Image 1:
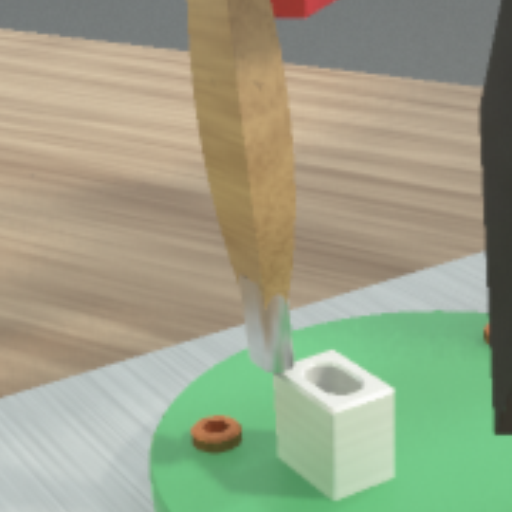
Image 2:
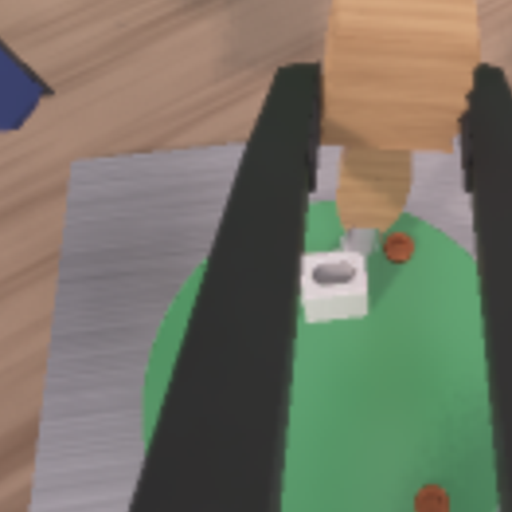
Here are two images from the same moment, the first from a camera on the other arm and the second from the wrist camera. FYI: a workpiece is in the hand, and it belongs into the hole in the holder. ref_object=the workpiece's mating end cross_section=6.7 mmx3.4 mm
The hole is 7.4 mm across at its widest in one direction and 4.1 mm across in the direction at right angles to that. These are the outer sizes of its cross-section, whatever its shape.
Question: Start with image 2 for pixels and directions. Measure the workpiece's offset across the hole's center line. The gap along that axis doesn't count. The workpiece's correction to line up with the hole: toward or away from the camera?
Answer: Toward
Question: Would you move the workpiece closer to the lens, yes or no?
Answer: Yes
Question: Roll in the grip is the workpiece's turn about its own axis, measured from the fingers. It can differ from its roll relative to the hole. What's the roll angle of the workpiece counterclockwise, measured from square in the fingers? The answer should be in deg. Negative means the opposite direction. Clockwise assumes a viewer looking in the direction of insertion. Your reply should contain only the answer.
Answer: 0
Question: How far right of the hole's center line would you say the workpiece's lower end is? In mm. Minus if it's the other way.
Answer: 5.0
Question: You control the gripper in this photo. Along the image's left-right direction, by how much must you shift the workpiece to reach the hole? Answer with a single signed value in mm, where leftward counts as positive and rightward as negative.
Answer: +5.0 mm
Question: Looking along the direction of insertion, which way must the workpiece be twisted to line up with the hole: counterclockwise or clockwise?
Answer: counterclockwise
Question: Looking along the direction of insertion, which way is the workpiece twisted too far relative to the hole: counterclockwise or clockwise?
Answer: clockwise
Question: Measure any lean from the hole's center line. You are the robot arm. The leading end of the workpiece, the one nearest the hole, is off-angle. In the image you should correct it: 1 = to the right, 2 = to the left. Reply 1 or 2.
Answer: 1
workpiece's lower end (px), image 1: (272, 362)
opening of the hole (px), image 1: (332, 377)
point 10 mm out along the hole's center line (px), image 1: (330, 284)
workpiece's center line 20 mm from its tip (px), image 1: (247, 160)
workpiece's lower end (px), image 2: (360, 244)
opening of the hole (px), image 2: (333, 272)
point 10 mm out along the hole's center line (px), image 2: (331, 246)
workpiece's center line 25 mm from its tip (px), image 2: (375, 171)
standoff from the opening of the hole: 0.9 mm
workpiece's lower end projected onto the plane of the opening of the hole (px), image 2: (360, 246)
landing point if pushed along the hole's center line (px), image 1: (272, 370)
